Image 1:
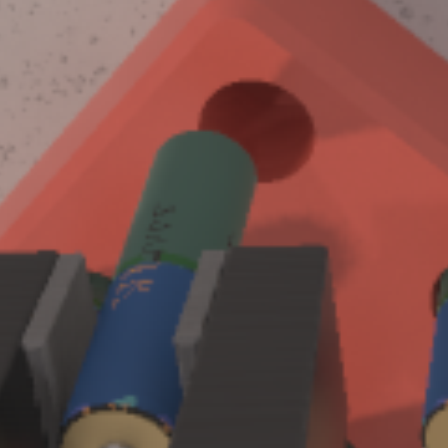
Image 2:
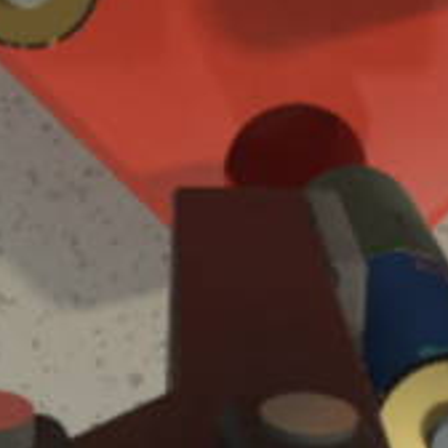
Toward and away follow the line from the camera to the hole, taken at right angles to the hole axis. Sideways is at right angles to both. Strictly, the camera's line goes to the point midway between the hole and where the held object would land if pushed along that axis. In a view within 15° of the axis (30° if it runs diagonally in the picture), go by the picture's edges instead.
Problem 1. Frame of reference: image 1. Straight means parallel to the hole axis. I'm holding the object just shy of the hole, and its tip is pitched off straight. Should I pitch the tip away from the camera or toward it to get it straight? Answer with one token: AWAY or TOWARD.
AWAY
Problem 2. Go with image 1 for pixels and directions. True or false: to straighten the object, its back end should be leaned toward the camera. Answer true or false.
true
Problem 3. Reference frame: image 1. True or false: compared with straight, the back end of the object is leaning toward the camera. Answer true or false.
false
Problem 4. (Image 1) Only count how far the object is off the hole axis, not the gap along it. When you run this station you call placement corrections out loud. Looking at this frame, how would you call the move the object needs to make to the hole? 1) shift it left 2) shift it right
2
